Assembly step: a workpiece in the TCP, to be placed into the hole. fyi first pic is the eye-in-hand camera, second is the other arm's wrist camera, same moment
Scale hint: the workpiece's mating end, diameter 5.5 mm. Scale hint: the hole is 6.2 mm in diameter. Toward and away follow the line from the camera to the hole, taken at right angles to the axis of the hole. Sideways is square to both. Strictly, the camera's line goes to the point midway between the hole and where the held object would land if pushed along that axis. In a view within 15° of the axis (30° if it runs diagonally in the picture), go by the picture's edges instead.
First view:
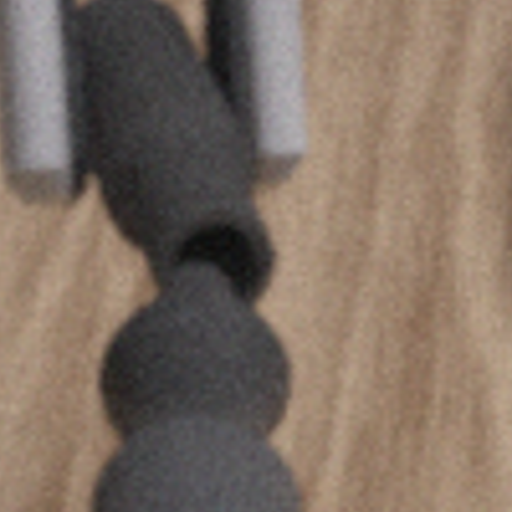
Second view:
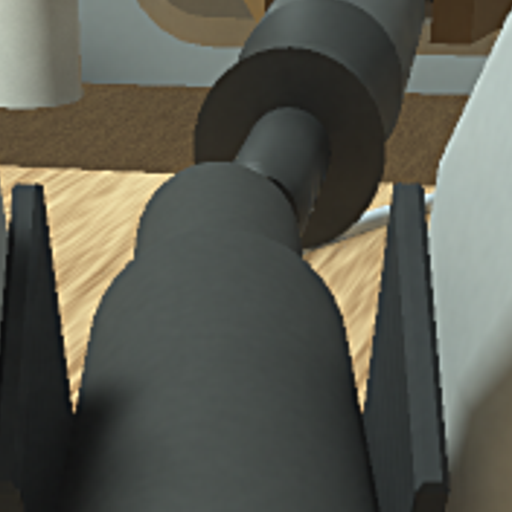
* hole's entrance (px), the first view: [215, 267]
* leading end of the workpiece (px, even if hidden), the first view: [194, 295]
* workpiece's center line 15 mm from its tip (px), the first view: [195, 394]
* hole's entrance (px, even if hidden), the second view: [218, 244]
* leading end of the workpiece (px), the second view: [258, 216]
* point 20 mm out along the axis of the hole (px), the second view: [218, 144]
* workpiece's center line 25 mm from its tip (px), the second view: [309, 109]
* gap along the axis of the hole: 0.5 cm
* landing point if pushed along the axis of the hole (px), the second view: [260, 242]
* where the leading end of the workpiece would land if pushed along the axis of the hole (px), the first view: [183, 268]

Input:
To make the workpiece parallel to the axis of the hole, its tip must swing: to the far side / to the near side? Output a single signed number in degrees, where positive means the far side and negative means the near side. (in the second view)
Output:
1

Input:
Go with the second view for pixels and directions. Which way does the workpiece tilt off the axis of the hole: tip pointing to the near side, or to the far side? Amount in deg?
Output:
1° to the near side

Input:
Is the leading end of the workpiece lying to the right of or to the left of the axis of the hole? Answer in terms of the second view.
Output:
right

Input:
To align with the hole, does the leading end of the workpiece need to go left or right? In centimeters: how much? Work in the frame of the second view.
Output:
0.2 cm left

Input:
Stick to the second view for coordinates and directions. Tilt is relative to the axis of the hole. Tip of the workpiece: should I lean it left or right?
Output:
Right.

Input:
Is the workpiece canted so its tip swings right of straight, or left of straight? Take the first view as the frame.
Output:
Right

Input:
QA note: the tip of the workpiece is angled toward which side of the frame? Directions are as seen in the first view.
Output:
Right
